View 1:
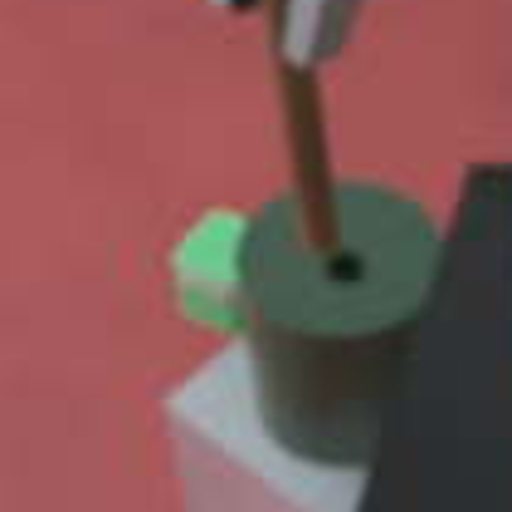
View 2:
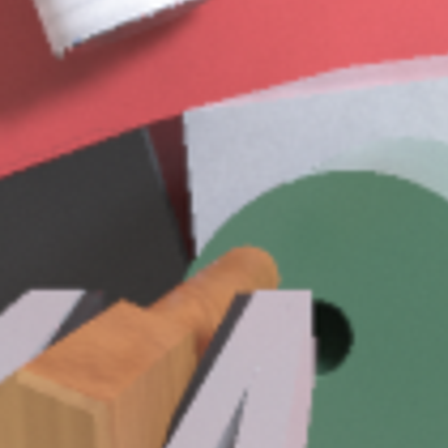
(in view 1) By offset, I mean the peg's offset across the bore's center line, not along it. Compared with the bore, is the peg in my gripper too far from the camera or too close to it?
It's too close to the camera.
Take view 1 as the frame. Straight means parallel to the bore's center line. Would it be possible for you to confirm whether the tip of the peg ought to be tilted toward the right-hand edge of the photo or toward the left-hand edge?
It ought to be tilted toward the left-hand edge.
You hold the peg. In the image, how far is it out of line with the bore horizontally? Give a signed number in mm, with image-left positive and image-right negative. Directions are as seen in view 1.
+3.4 mm
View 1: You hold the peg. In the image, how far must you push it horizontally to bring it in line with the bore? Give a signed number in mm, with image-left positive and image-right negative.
-3.4 mm
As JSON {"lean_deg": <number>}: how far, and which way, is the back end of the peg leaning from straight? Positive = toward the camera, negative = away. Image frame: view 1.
{"lean_deg": -2}
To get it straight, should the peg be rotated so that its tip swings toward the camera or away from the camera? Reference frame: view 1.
Away from the camera
